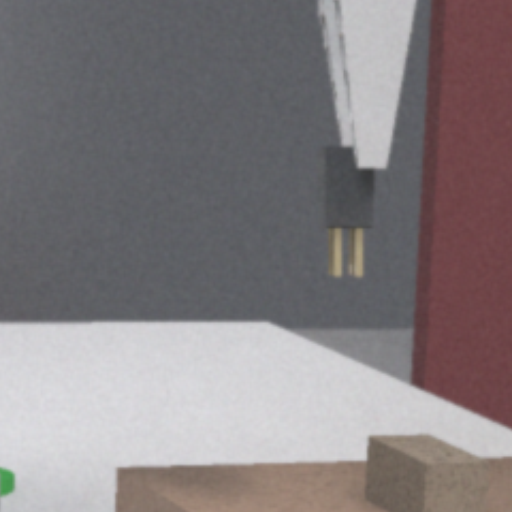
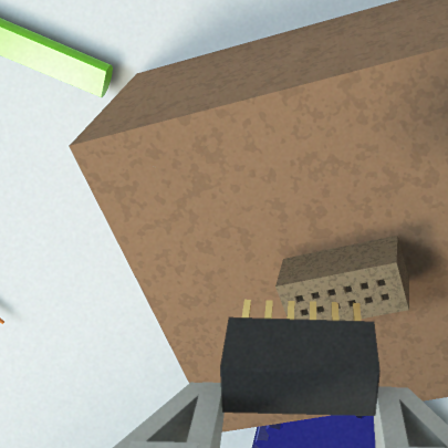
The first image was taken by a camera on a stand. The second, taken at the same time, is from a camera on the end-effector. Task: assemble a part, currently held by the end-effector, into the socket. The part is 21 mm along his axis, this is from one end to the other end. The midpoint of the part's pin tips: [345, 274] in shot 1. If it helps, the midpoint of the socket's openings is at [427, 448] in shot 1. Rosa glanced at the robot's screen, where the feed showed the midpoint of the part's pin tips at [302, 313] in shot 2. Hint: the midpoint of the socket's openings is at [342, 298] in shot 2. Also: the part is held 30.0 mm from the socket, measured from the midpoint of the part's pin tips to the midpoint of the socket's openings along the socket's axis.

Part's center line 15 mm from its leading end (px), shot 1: [345, 185]
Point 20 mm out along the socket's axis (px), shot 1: [434, 333]
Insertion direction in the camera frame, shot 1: [-0.05, 0.98, 0.18]
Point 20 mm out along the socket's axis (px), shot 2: [333, 356]
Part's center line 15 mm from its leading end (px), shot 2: [300, 367]
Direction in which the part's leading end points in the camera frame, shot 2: [-0.03, -0.59, 0.80]
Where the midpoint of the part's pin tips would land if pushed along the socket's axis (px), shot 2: [320, 226]
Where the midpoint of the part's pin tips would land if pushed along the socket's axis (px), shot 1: [336, 450]

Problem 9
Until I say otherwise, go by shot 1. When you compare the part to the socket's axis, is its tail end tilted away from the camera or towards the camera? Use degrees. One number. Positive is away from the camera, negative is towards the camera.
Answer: 5.9

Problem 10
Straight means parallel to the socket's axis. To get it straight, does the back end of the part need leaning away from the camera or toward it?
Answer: Toward the camera

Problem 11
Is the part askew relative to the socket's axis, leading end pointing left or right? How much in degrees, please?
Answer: 2.9° right

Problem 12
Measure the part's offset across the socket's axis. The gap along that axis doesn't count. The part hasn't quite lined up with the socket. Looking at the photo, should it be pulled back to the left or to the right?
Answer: It should be pulled back to the right.

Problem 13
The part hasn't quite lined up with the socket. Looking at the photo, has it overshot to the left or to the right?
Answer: It has overshot to the left.

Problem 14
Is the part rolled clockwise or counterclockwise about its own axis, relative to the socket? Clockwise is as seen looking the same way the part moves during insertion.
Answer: Clockwise

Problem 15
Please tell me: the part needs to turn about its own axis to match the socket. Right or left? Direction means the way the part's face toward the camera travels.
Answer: Right

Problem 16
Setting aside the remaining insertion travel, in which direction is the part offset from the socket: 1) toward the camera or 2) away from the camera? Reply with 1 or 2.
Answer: 1

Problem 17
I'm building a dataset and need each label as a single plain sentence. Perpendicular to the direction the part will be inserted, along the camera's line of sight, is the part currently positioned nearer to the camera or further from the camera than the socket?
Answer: It is positioned nearer to the camera.

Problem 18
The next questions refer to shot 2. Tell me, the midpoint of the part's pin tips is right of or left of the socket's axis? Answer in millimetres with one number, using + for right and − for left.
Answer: -6.8
